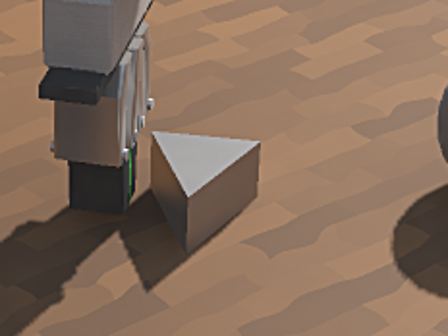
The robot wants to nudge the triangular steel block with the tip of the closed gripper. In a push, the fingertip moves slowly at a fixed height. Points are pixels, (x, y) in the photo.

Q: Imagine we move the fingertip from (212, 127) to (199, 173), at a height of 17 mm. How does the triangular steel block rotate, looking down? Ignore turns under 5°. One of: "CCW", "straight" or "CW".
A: straight
